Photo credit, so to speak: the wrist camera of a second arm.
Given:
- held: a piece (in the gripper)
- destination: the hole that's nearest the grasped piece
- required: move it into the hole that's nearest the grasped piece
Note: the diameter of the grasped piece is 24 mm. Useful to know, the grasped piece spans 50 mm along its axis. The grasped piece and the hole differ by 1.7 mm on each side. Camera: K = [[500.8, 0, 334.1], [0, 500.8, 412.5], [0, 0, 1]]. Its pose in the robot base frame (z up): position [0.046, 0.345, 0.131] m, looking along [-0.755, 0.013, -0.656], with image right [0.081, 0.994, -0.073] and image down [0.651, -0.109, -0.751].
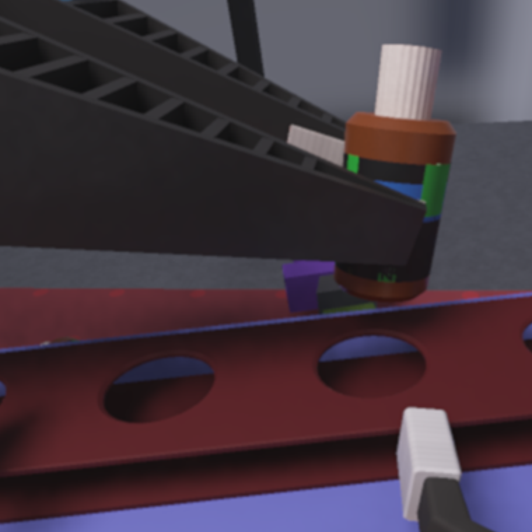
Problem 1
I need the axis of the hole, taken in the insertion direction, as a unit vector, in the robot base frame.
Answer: [0.00, 0.00, -1.00]
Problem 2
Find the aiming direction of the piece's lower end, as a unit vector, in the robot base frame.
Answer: [0.13, -0.17, -0.98]
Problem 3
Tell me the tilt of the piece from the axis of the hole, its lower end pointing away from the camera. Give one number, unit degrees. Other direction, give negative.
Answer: -9
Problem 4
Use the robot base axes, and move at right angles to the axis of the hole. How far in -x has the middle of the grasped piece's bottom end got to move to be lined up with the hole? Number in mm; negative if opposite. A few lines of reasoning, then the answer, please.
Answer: Move right ≈ -2.5 mm, along [0.13, 0.99, 0.00]
Move away from the camera ≈ -15.2 mm, along [-0.99, 0.13, 0.00]
x: -2.5 × 0.13 + -15.2 × -0.99 = 14.7 mm
=> -14.7
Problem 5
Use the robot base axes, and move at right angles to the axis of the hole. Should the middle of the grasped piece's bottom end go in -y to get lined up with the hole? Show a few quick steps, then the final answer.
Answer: Move right ≈ -2.5 mm, along [0.13, 0.99, 0.00]
Move away from the camera ≈ -15.2 mm, along [-0.99, 0.13, 0.00]
y: -2.5 × 0.99 + -15.2 × 0.13 = -4.5 mm
=> yes
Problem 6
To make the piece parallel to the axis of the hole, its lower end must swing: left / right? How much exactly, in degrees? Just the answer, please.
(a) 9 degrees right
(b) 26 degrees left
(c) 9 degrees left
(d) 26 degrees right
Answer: a
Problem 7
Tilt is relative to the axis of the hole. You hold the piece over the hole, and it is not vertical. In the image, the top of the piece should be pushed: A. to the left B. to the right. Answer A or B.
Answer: A
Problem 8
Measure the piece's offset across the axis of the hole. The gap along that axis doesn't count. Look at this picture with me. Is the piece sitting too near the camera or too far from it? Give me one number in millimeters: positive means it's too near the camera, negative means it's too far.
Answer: -15.2 mm
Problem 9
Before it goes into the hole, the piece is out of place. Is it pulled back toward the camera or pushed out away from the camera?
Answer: Pushed out
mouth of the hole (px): (370, 360)
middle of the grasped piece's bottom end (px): (379, 288)
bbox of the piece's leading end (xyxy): [340, 275, 418, 302]
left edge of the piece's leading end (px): (340, 284)
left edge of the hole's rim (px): (316, 362)
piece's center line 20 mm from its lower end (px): (390, 205)
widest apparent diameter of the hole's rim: 110 px
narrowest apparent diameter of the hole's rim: 64 px
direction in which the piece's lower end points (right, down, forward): [-0.08, 0.84, 0.54]
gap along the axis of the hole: 11.6 mm
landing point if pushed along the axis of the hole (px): (379, 327)
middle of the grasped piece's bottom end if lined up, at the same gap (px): (369, 319)
